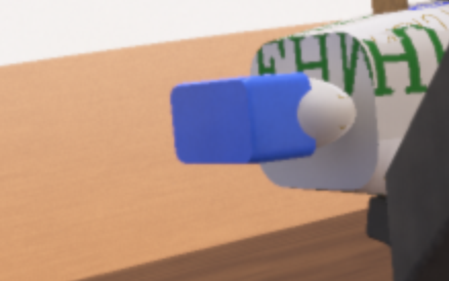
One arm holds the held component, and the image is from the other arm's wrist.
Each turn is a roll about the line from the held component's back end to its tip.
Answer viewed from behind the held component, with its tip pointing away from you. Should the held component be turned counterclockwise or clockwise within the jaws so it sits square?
Counterclockwise
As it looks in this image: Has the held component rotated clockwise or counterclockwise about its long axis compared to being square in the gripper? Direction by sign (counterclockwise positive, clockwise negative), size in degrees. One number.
12
